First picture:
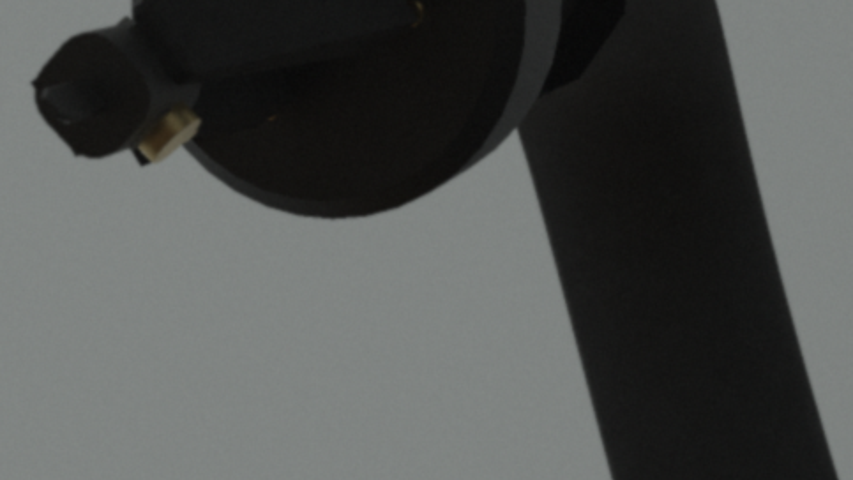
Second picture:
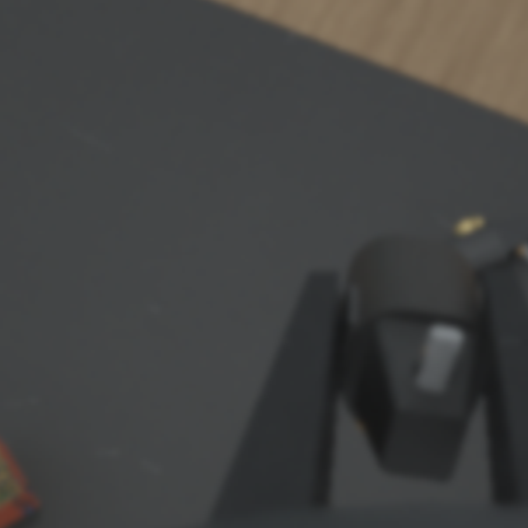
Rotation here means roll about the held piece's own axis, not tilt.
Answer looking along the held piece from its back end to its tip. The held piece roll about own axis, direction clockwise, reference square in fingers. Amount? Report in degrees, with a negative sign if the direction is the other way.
12.6

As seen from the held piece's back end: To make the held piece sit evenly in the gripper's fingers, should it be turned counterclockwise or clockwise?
Counterclockwise

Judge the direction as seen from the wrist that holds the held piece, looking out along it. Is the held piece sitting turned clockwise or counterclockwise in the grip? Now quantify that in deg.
Clockwise, 12.6°

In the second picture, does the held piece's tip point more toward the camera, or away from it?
Away

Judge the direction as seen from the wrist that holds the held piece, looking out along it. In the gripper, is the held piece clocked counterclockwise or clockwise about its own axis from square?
Clockwise
